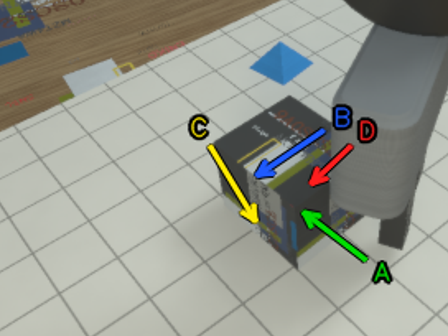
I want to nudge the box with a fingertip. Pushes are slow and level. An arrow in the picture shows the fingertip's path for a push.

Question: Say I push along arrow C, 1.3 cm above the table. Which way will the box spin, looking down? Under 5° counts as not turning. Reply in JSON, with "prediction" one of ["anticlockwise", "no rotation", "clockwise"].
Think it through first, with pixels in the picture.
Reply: The push goes from [210, 146] to [255, 220].
In the picture, it goes mostly down.
The center of mass is at [293, 179]. Projected to the push's height, it's at [294, 195].
The push's line passes left of the center of mass.
Pushing down, left of the center of mass, turns it counterclockwise.
Answer: {"prediction": "anticlockwise"}
